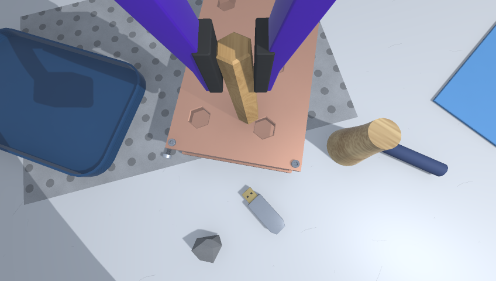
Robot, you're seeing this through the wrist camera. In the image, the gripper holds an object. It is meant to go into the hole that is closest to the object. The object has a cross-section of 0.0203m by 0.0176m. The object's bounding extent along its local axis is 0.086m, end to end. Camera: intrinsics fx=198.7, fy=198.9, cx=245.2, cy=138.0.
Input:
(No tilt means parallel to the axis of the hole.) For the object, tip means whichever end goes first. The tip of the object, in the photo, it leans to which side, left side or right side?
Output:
right
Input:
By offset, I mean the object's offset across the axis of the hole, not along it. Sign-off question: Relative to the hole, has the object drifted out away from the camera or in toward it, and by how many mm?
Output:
Out away from the camera, 12 mm
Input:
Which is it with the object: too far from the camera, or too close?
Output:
Too far from the camera, 12 mm.
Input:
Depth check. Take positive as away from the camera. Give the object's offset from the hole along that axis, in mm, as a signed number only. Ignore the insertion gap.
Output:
+12
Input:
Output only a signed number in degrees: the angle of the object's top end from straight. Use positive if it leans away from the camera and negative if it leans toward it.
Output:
4
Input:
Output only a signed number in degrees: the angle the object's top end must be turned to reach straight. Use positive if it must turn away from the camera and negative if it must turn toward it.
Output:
-4
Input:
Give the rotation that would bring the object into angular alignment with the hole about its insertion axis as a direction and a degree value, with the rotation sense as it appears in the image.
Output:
clockwise 10 deg
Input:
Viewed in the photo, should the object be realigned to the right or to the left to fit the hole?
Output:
Right
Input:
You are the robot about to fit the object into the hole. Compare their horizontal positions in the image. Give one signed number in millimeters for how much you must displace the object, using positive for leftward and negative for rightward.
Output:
-15 mm
